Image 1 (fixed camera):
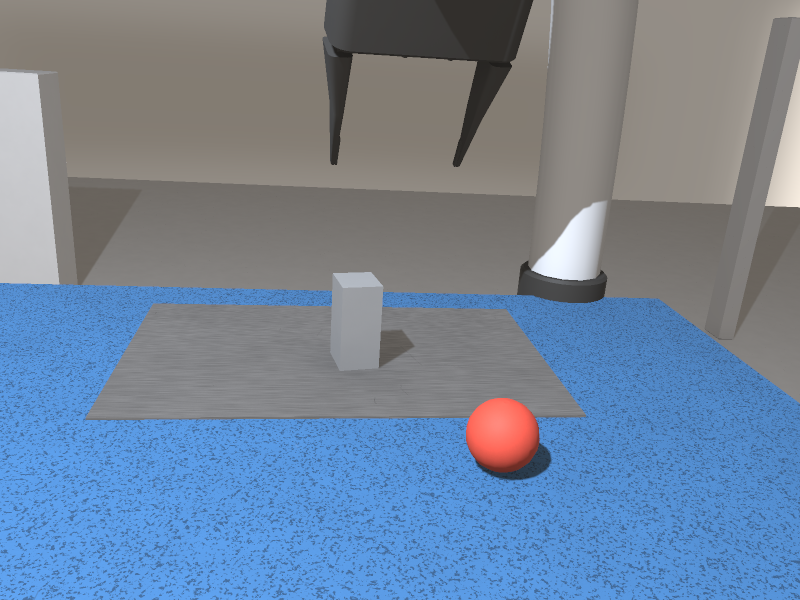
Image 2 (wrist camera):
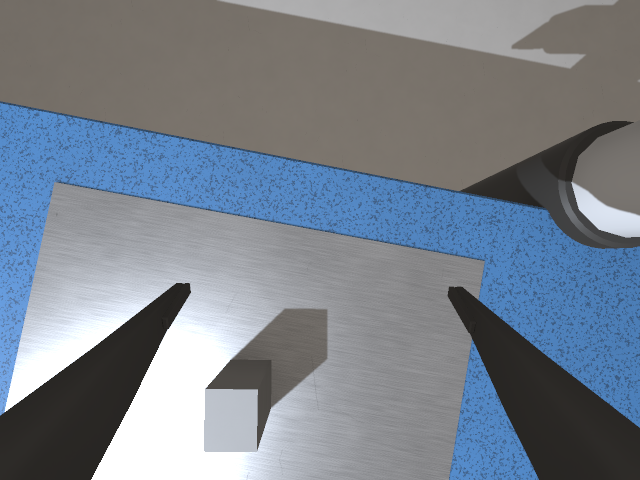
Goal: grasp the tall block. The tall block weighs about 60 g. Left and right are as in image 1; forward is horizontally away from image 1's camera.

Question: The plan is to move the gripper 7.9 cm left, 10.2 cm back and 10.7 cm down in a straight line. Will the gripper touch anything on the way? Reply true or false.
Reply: true
